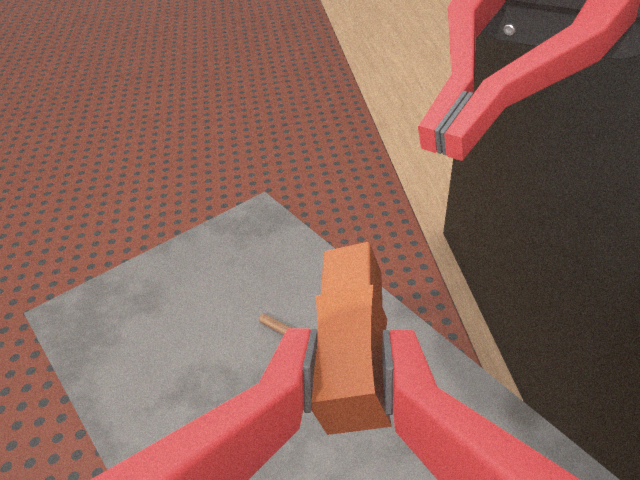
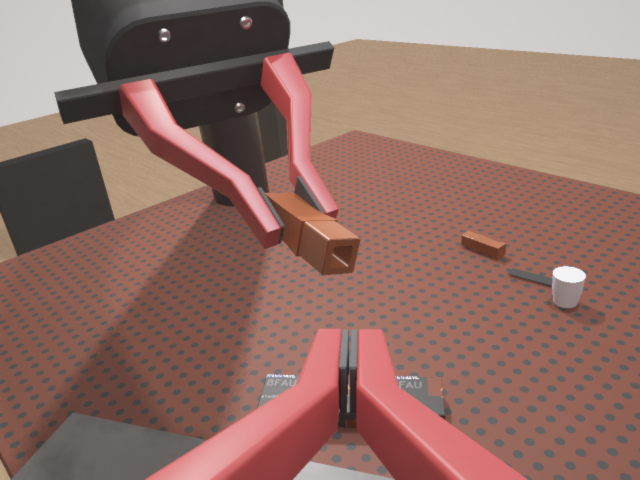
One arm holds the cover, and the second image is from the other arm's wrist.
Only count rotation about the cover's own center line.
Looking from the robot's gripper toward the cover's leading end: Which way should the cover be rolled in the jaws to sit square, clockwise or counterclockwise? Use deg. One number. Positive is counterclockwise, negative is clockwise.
-17
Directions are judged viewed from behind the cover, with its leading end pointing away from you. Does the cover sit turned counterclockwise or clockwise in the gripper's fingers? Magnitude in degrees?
counterclockwise, 17°
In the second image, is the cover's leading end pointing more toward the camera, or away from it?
toward
